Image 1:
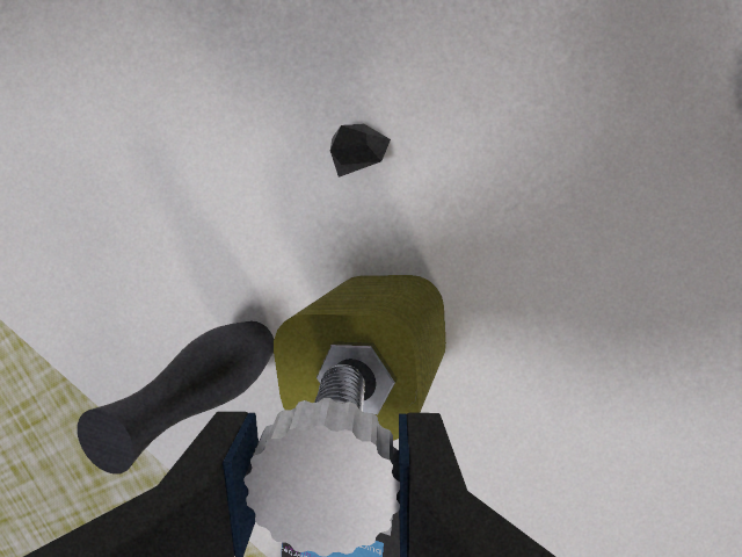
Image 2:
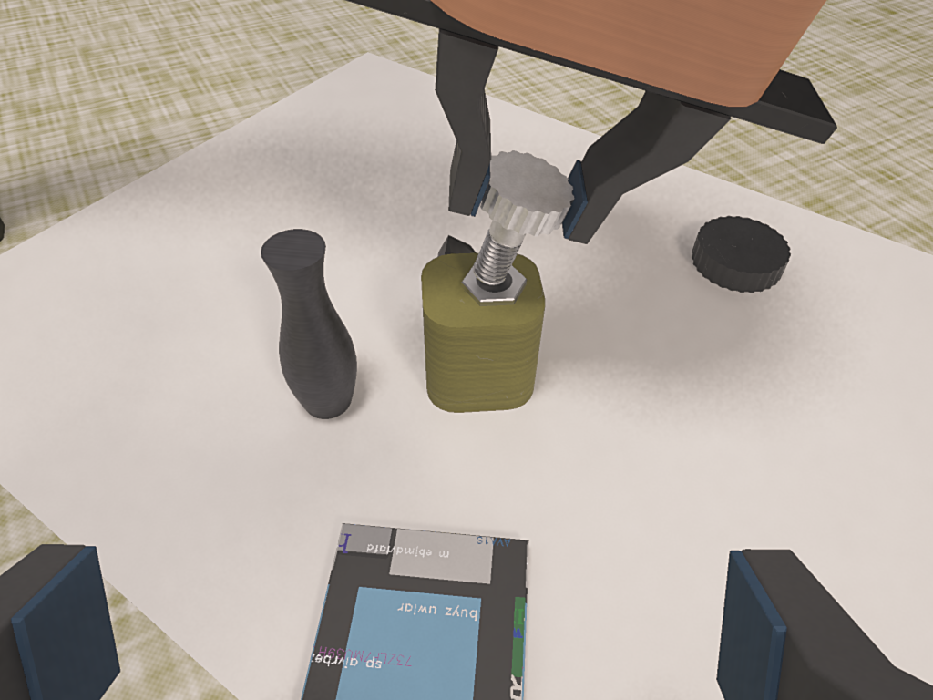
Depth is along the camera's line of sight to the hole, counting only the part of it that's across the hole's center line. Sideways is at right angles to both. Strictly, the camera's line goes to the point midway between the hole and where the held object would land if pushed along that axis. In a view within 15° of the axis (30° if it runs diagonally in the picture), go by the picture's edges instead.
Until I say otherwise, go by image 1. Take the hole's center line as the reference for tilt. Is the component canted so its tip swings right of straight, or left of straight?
Left

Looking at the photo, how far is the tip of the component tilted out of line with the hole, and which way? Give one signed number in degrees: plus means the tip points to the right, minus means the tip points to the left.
-14°

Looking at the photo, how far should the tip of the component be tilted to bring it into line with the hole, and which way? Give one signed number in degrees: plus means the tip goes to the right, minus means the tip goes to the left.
14°

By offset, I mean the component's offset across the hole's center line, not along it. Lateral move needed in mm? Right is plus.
2 mm
